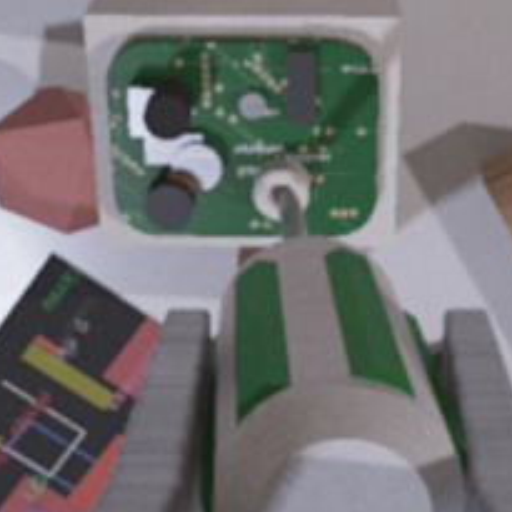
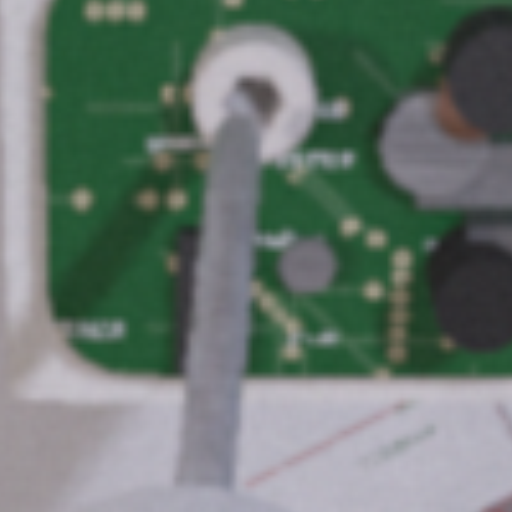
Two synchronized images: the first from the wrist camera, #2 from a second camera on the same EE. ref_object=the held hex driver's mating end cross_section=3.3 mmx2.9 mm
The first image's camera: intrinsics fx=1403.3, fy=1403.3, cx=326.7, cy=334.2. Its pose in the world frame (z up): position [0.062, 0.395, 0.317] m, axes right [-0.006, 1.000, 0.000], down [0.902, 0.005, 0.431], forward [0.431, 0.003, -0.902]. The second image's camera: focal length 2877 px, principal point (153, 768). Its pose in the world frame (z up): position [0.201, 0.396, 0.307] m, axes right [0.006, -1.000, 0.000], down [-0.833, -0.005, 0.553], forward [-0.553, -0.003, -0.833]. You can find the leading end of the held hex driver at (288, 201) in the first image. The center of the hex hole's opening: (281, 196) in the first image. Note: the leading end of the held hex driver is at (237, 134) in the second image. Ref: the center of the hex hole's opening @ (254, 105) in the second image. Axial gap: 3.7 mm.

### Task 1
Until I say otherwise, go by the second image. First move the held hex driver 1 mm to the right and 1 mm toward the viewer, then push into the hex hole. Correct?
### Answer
Not yet. Tilt the held hex driver's rear end 5° to the right and 10° toward the viewer, pivoting on its tip. Then make that move, and slide it straight in.
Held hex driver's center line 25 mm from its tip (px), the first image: (296, 248)
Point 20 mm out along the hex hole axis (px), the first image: (276, 257)
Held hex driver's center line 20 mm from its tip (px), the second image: (222, 291)
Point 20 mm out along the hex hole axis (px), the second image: (264, 202)
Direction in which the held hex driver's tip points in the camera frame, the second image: [0.07, -0.64, 0.77]
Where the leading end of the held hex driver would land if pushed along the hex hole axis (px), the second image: (236, 118)
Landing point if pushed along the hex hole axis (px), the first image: (289, 190)
